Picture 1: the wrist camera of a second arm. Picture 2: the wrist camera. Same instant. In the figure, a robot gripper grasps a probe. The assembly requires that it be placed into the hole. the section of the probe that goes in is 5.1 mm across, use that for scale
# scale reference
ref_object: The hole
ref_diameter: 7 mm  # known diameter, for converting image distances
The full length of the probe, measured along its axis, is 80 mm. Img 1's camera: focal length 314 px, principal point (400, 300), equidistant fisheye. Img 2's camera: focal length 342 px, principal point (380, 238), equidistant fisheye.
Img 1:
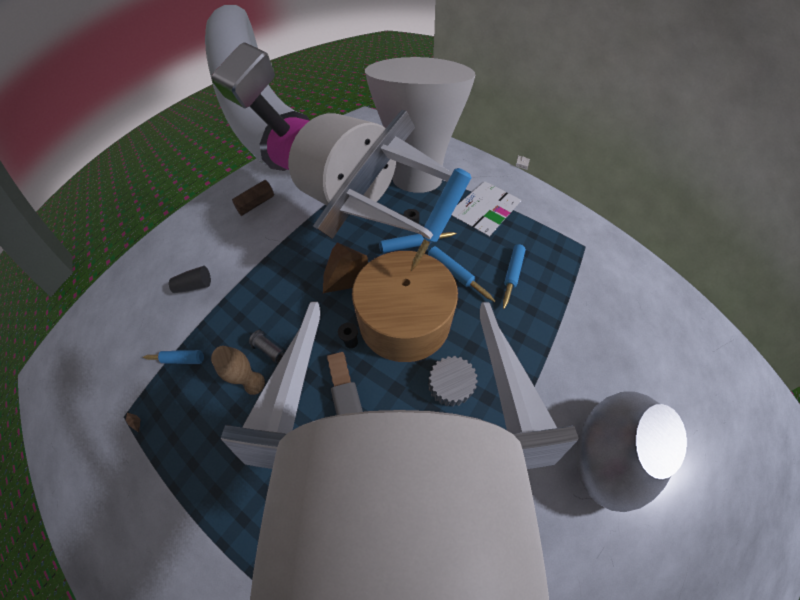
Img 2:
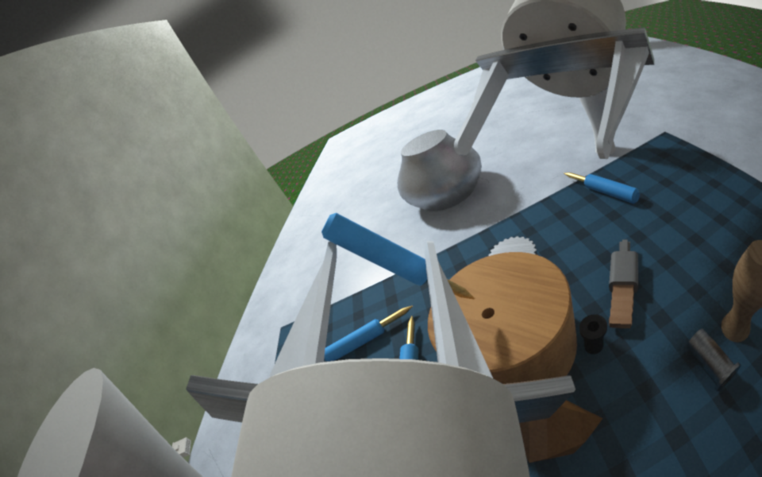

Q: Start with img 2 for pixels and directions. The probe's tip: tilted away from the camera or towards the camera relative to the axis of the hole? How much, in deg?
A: Towards, 10°
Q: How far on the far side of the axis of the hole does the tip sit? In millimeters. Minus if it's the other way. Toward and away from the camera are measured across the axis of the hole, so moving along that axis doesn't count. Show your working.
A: Img 2: tip at (474, 298), hole at (488, 313)
Img 1: tip at (410, 271), hole at (405, 282)
Let g be the gap along the axis, d the offset away from img 2's camera, and s the offset to the right in img 2
s ≈ -3.2 mm
In img 2 it looks 9.4 mm out along the axis: 0.65 g + 0.76 d + 0.01 s = 9.4
In img 1 it looks 8.1 mm out along the axis: 0.59 g - 0.44 d - 0.68 s = 8.1
Solving: g = 11.8 mm, d = 2.3 mm
So: 2.3
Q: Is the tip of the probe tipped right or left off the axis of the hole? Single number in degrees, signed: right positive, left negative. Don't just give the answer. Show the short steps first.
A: Tip at (474, 298)
50 mm back along its center line: (386, 254)
If it were straight, that would be at (436, 221)
The difference has a component of 61.9 px left
At about 2.34 px/mm, that's 61.9 / 2.34 = 26.5 mm
Its top leans asin(26.5 / 50) = 32° that way, so its tip points right
So: 32
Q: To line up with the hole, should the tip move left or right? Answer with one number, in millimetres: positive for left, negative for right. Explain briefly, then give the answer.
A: Tip at (474, 298), hole at (488, 313)
Gap along the axis ≈ 11.9 mm
Pushed straight in, it lands at (481, 313)
Its miss has a component of 6.1 px left
Scale that way ≈ 1.94 px/mm
Offset = 6.1 / 1.94 = 3.1 mm
So: -3.1
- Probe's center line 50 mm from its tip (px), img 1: (442, 210)
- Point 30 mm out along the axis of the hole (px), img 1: (405, 256)
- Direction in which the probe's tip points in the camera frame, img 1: [-0.41, 0.75, 0.51]
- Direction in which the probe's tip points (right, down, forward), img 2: [0.87, 0.45, 0.20]
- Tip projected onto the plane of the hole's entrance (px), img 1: (410, 280)
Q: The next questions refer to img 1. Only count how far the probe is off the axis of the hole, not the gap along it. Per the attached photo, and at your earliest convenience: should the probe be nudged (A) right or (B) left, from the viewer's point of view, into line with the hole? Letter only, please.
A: B
